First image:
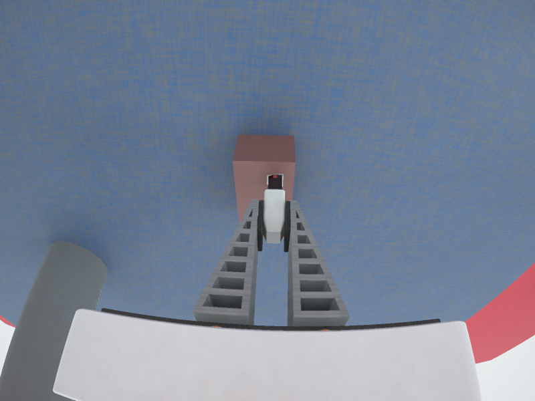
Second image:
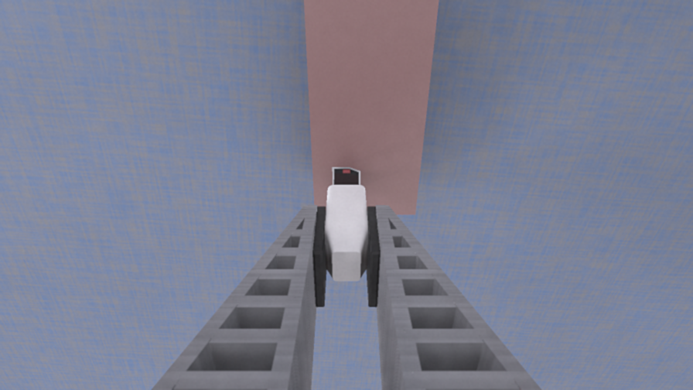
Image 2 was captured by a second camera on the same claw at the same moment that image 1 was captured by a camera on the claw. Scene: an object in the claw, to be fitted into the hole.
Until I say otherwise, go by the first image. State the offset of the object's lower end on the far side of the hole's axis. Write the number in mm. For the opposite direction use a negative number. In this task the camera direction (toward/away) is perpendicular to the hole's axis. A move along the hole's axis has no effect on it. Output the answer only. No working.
0
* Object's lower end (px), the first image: [275, 182]
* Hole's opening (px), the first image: [275, 180]
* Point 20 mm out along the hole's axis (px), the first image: [274, 206]
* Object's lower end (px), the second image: [346, 183]
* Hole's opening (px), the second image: [346, 180]
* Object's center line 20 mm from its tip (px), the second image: [346, 222]
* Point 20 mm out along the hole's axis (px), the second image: [346, 217]
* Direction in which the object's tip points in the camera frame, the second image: [0.00, -0.53, 0.85]
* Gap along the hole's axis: 2 mm
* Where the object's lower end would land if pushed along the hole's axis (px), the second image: [346, 180]
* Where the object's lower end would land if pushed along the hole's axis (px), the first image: [275, 180]

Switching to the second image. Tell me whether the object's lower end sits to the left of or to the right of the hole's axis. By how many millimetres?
0 mm

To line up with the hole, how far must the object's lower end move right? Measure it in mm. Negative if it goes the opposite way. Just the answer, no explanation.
0
